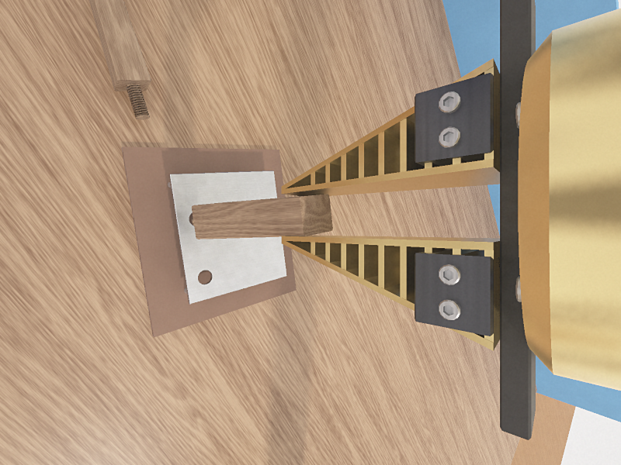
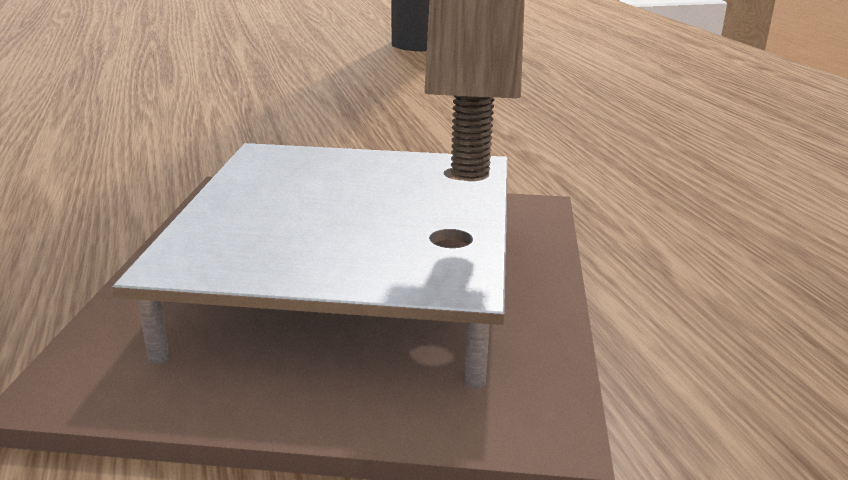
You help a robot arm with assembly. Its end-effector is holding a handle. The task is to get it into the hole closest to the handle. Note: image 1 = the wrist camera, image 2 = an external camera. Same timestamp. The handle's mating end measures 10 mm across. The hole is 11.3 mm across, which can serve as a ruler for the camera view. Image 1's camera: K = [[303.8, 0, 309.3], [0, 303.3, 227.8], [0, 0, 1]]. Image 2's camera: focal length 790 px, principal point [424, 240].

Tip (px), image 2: [470, 174]
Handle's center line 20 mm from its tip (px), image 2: [473, 95]
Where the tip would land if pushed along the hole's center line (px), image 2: [467, 236]
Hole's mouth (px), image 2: [451, 238]
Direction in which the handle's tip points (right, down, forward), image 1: [-0.62, 0.00, 0.79]
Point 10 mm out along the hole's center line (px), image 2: [452, 202]
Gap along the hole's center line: 17 mm
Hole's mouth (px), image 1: [196, 219]

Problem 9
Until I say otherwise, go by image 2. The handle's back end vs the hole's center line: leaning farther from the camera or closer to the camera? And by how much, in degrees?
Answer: 0°

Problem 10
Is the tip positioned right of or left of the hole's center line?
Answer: Right
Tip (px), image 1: [199, 221]
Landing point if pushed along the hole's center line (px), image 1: [191, 221]

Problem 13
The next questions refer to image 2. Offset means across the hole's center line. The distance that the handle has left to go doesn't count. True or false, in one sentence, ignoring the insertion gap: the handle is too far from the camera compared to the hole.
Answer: True, it is too far from the camera.

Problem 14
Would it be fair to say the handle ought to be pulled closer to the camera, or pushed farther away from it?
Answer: pulled
